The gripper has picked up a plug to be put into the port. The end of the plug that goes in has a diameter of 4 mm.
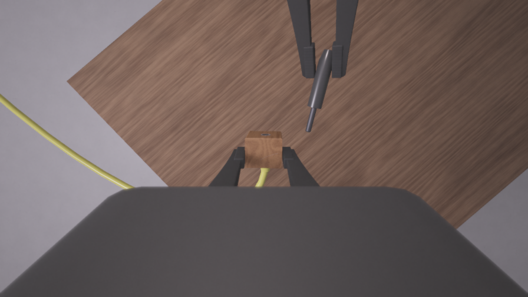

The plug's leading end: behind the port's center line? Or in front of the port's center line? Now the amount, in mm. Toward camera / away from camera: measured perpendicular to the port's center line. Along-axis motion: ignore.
Unclear from this view: somewhere between 7.0 mm behind and 21.0 mm behind. I'd look again from closer, or from another side.

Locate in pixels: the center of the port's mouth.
(265, 134)

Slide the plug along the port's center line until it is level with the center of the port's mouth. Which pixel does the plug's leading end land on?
(307, 132)

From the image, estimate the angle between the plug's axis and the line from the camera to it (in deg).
78.8 degrees

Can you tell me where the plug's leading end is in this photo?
(307, 131)

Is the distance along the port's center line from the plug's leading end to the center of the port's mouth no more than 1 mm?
Yes

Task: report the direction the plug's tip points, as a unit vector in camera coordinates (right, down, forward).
[-0.19, 0.93, 0.30]

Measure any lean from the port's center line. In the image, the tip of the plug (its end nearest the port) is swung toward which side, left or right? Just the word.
left

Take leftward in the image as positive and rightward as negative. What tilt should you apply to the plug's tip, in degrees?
-11.2°

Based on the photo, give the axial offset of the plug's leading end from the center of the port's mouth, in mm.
0.4 mm

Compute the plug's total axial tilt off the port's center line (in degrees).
11.4 degrees
